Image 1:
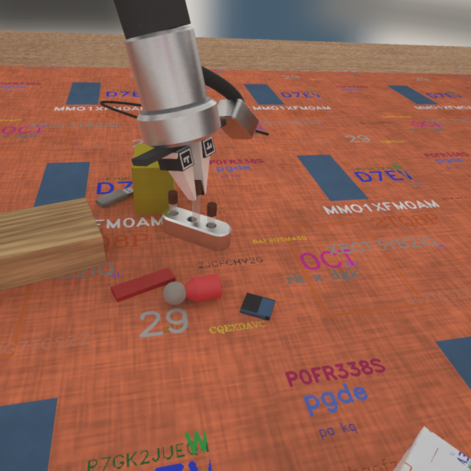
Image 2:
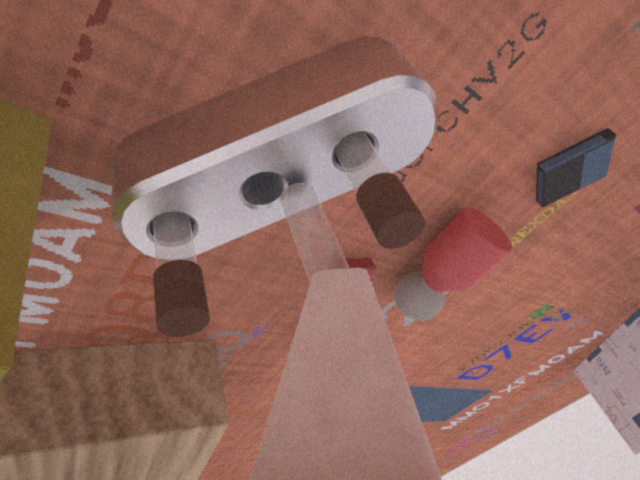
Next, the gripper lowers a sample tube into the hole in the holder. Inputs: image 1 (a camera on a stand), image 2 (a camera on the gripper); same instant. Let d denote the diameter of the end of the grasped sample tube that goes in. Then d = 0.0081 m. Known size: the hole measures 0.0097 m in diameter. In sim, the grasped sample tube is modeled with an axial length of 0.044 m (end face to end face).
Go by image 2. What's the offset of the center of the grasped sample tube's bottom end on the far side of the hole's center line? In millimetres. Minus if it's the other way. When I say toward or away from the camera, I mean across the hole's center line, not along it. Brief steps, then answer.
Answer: Image 2: tip at (297, 195), hole at (264, 191)
Image 1: tip at (196, 220), hole at (191, 218)
Let g be the gap along the axis, d the offset away from image 2's camera, and s the offset to the right in image 2
s ≈ 6.7 mm
In image 2 it looks 3.2 mm out along the axis: 0.68 g + 0.74 d - 0.04 s = 3.2
In image 1 it looks -1.7 mm out along the axis: 0.82 g - 0.48 d - 0.31 s = -1.7
Solving: g = 2.1 mm, d = 2.8 mm
=> 2.8
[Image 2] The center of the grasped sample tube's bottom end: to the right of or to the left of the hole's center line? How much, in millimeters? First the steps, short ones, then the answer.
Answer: Tip at (297, 195), hole at (264, 191)
Gap along the axis ≈ 2.1 mm
Pushed straight in, it lands at (294, 189)
Its miss has a component of 29.7 px to the right
Scale that way ≈ 4.41 px/mm
Offset = 29.7 / 4.41 = 6.7 mm
=> 6.7 mm right
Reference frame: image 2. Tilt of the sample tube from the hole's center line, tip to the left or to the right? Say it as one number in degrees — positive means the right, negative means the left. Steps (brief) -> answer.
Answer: Tip at (297, 195)
20 mm back along its center line: (323, 261)
If it were straight, that would be at (323, 261)
The difference has a component of 0.0 px to the right
At about 5.04 px/mm, that's 0.0 / 5.04 = 0.0 mm
Its tail end leans asin(0.0 / 20) = 0° that way
=> 0
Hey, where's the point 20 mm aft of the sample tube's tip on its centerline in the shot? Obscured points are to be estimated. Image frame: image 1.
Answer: (196, 204)
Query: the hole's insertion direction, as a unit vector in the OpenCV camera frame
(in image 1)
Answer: [-0.07, 0.80, 0.60]
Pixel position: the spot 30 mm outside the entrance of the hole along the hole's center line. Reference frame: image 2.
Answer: (299, 298)
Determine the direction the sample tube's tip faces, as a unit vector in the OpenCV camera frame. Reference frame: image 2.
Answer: [-0.29, -0.72, 0.63]
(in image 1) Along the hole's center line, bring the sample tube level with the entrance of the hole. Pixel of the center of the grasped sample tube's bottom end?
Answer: (196, 222)
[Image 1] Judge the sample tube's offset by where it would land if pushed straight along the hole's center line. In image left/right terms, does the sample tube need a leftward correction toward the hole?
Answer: Yes
